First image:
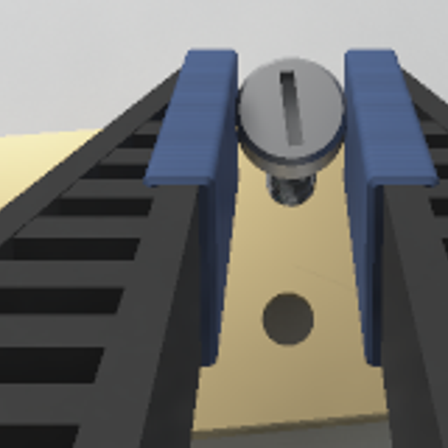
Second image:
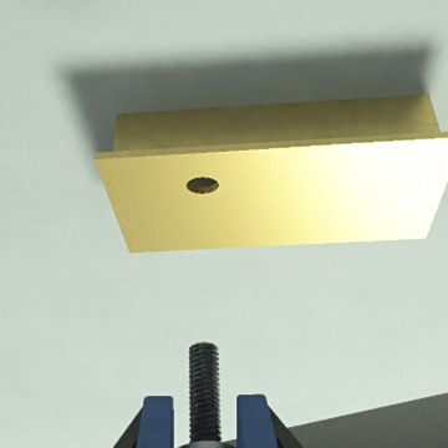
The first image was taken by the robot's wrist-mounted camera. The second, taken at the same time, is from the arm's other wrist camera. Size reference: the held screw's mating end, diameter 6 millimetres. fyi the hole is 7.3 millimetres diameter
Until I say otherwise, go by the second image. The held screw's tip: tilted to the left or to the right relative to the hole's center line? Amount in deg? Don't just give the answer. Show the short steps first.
Tip at x=203, y=348
10 mm back along its center line: x=204, y=401
If it were straight, that would be at x=204, y=403
The difference has a component of 0.2 px to the right
At about 5.4 px/mm, that's 0.2 / 5.4 = 0.0 mm
Its back end leans asin(0.0 / 10) = 0° that way
Answer: 0°
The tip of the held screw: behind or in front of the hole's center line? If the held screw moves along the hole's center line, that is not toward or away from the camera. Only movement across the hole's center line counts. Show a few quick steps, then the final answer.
The second image: tip at x=203, y=348, hole at x=202, y=185
The first image: tip at x=291, y=182, hole at x=288, y=318
Let g be the gap along the axis, d the offset away from the second image's camera, and s the offset to the right in the second image
s ≈ -0.4 mm
In the second image it looks 31.4 mm out along the axis: 0.86 g + 0.51 d = 31.4
In the first image it looks 14.8 mm out along the axis: 0.32 g + 0.95 d - 0.01 s = 14.8
Solving: g = 34.1 mm, d = 4.1 mm
Answer: Behind
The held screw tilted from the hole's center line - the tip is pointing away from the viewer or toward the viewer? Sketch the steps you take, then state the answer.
If it were straight, the held screw would be seen about 72° from end-on
It's seen about 65° from end-on
Its back end leans 72 - 65 = 7° toward the viewer, so its tip points away from the viewer
Answer: Away
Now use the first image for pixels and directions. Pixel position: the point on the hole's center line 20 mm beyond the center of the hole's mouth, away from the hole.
x=288, y=263
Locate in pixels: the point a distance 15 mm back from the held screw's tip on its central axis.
x=291, y=137
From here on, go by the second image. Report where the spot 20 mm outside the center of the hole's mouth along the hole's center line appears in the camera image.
x=204, y=271
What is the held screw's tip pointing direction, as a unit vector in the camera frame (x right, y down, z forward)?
[-0.02, -0.67, 0.74]
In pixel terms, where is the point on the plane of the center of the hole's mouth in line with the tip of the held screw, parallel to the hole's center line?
x=200, y=195
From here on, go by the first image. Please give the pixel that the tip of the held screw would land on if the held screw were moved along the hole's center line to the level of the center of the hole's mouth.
x=290, y=288
